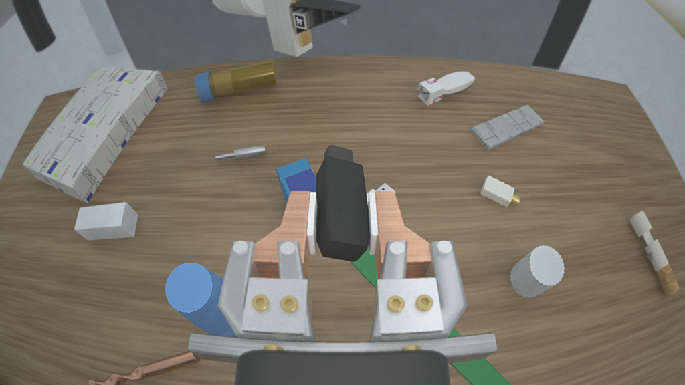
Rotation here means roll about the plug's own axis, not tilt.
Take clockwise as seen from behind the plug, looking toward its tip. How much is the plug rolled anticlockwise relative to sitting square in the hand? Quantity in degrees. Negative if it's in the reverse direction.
-23
